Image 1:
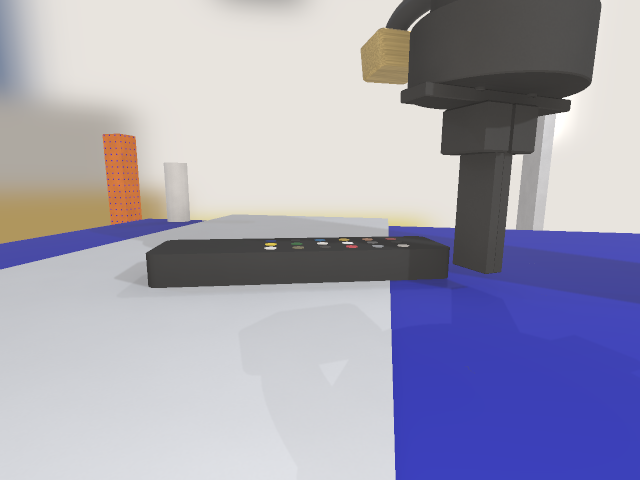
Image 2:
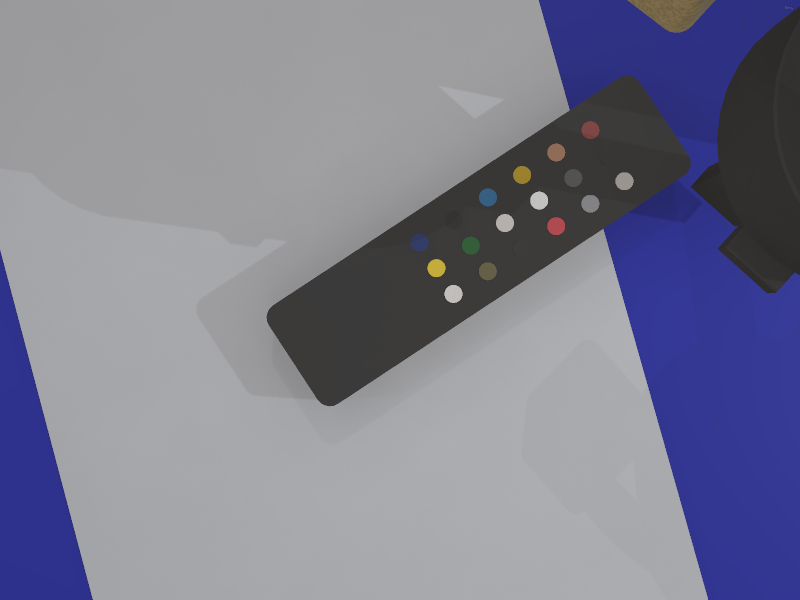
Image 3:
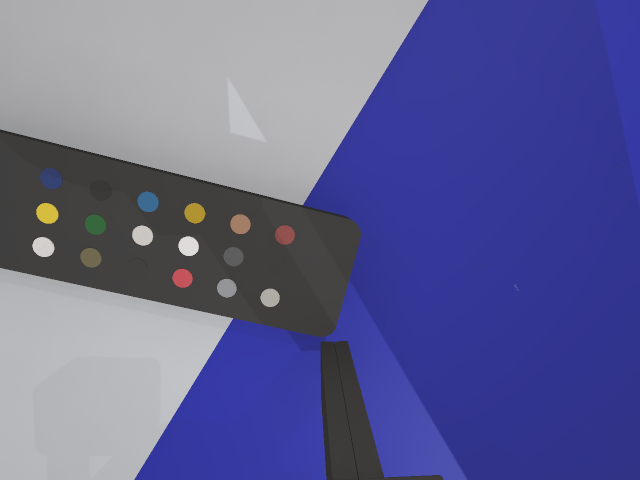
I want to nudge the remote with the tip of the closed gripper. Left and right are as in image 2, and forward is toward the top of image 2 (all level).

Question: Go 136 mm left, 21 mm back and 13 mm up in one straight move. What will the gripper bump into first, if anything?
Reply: The remote
